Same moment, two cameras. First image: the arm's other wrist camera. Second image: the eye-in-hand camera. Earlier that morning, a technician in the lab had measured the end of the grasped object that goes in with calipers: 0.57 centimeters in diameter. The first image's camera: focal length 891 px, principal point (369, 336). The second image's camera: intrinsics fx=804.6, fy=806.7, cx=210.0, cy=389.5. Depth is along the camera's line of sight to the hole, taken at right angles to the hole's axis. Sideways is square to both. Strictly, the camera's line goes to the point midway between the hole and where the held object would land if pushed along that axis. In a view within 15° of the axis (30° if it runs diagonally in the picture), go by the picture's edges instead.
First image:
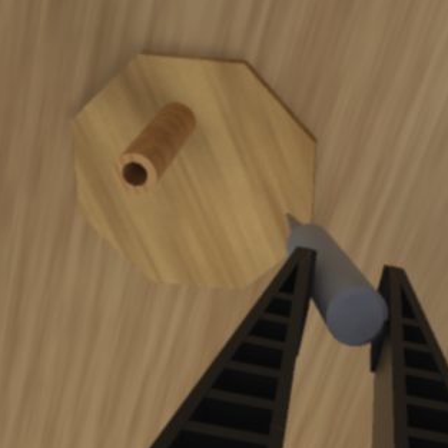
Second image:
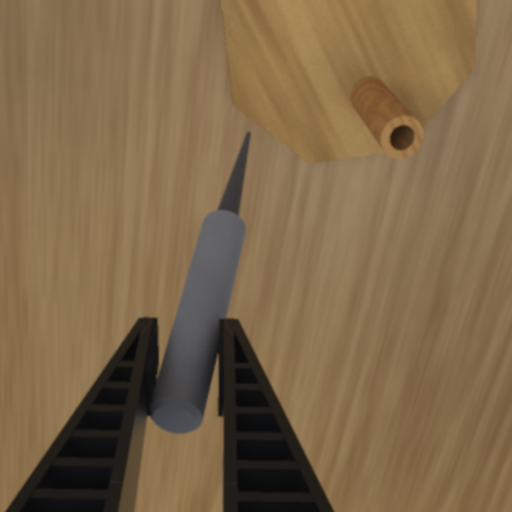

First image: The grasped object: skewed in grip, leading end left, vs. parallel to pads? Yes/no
yes
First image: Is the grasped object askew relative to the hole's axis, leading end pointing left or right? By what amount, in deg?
left, 6 degrees
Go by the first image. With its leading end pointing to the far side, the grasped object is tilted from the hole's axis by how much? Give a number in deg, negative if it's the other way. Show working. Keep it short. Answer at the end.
Leading end at (288, 215)
50 mm back along its center line: (317, 257)
If it were straight, that would be at (255, 311)
The difference has a component of 69.9 px to the near side
At about 4.36 px/mm, that's 69.9 / 4.36 = 16.0 mm
Its tail end leans asin(16.0 / 50) = 19° that way, so its leading end points to the far side
=> 19
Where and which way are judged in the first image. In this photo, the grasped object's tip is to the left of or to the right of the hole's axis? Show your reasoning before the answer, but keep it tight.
Leading end at (288, 215), hole at (135, 174)
Gap along the axis ≈ 0.3 mm
Pushed straight in, it lands at (288, 214)
Its miss has a component of 153.7 px right
Scale that way ≈ 4.08 px/mm
Offset = 153.7 / 4.08 = 37.7 mm
=> right
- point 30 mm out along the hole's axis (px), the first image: (96, 222)
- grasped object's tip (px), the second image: (248, 133)
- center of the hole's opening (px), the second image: (402, 137)
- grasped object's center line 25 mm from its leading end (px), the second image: (233, 191)
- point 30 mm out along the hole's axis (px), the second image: (432, 176)
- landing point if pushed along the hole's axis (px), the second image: (248, 133)
